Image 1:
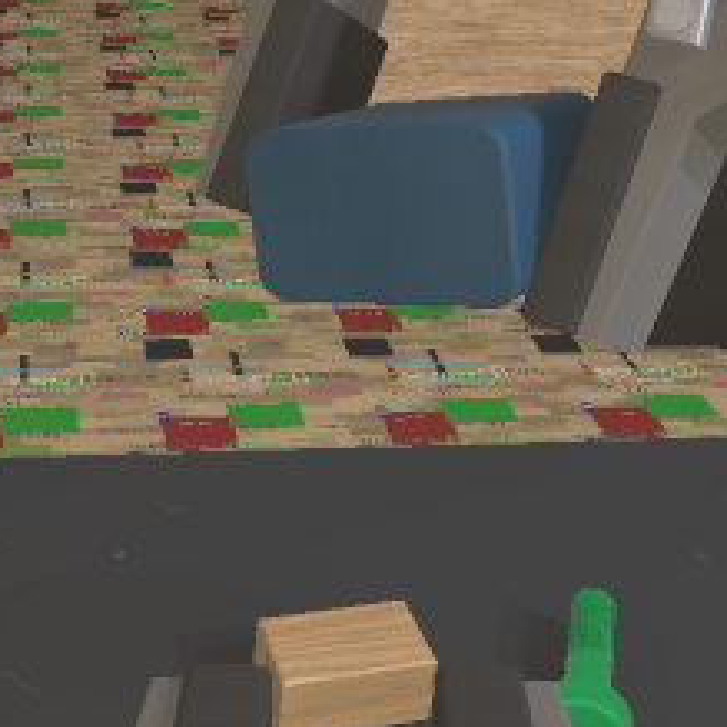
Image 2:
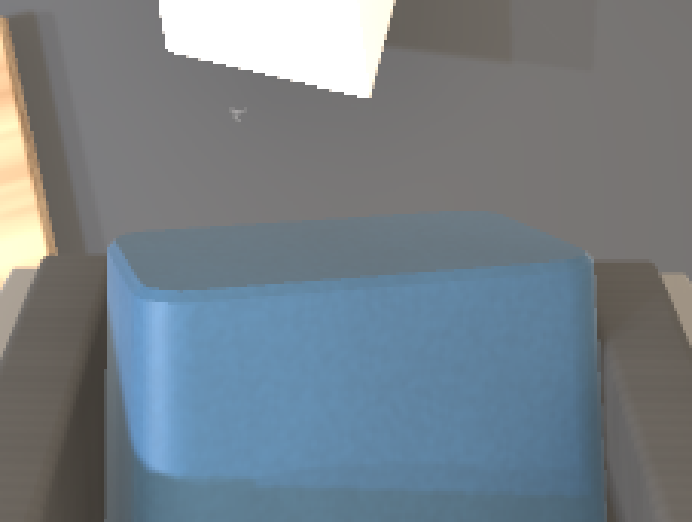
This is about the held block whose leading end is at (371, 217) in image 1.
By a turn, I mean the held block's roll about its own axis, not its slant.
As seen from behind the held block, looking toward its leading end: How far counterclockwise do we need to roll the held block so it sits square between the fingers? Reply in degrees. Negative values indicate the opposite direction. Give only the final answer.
18
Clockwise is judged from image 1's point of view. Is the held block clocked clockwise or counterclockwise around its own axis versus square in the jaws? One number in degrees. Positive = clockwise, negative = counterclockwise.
-18
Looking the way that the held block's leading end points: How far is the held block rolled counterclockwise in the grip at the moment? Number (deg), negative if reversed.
-18
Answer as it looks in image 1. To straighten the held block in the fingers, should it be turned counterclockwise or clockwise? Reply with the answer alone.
Clockwise
